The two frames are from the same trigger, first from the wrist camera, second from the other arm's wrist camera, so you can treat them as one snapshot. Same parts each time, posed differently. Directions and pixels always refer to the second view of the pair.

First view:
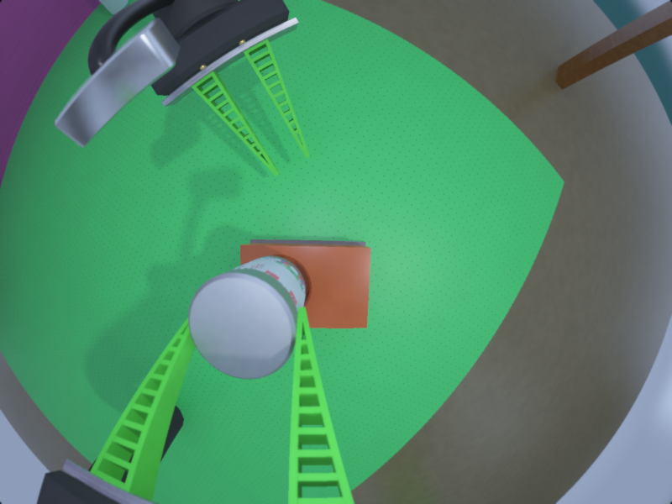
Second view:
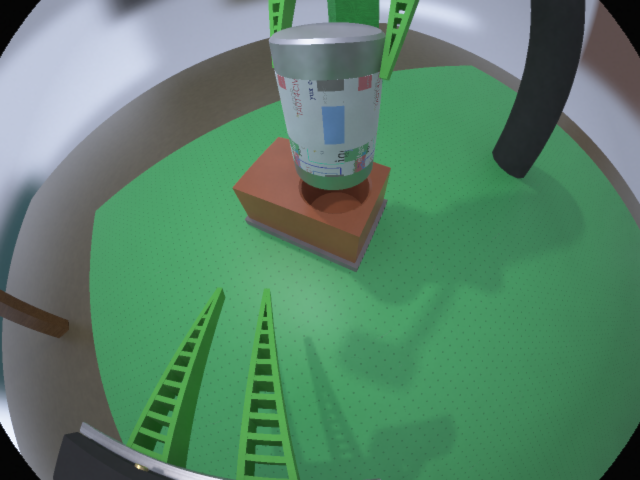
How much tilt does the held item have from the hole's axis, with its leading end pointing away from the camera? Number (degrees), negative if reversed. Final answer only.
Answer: 0

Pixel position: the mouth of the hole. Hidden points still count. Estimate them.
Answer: [335, 183]

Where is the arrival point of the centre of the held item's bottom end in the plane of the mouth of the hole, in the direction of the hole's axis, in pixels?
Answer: [334, 187]

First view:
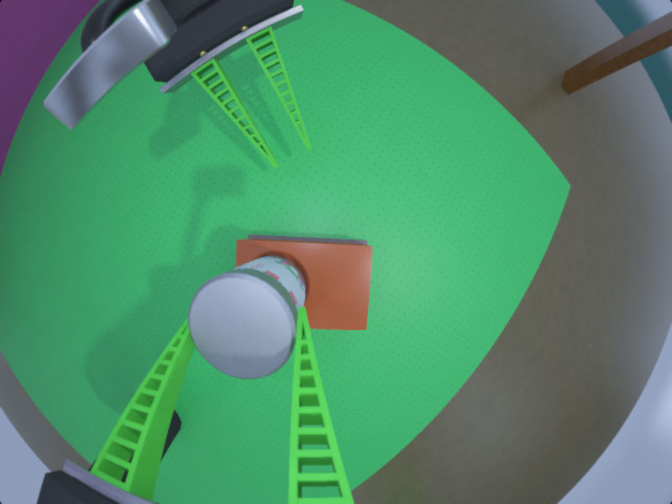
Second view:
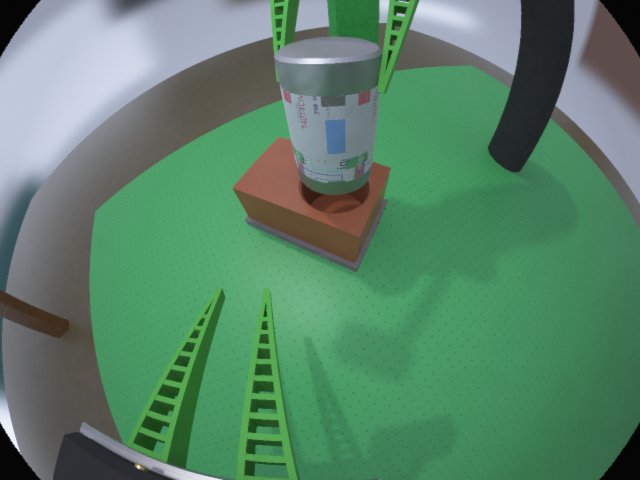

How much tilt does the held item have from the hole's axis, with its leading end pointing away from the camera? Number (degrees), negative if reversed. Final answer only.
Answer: 0

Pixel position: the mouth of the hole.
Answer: [335, 183]

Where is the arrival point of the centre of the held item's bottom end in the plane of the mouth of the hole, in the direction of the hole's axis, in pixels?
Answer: [335, 183]

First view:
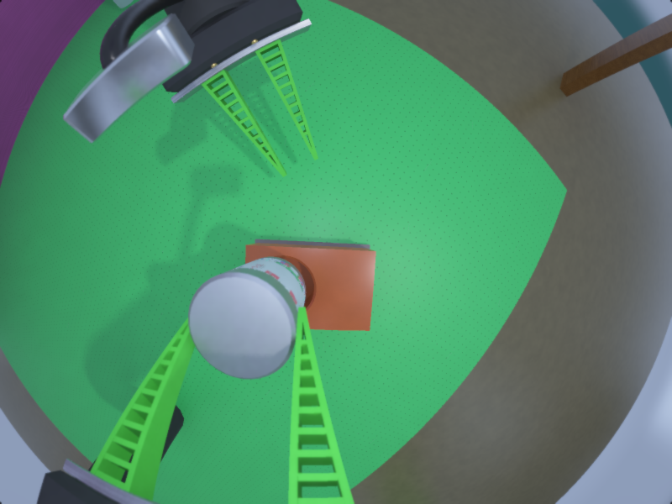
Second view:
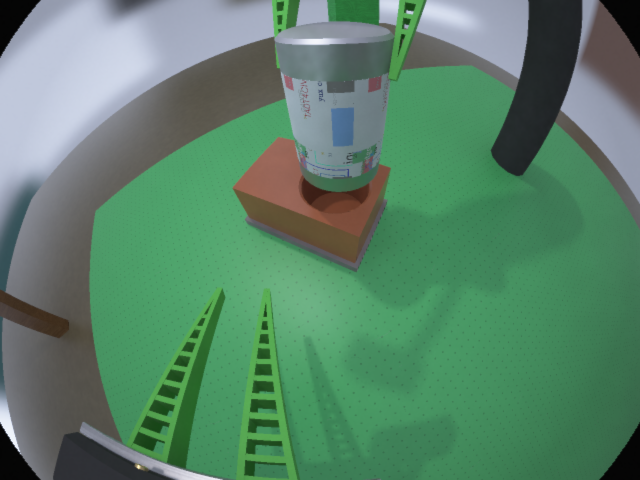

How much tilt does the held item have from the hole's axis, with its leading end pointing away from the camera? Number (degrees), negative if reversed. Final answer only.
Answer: +1

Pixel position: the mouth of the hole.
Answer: [335, 183]

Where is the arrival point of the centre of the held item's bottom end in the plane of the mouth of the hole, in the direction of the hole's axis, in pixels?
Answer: [339, 188]

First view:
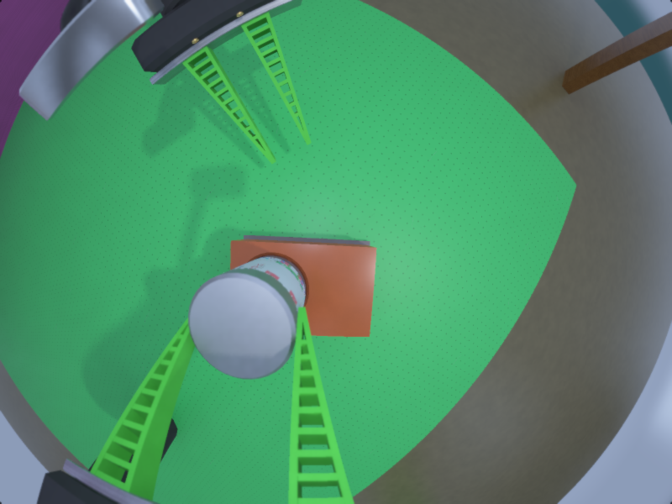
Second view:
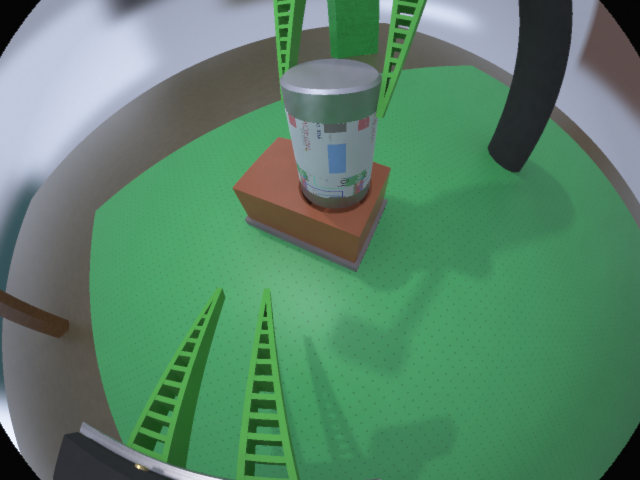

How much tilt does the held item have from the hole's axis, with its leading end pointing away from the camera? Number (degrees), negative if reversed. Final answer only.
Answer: 0

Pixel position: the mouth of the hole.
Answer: [335, 183]

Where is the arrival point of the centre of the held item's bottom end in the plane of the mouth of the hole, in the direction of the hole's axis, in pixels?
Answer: [335, 183]
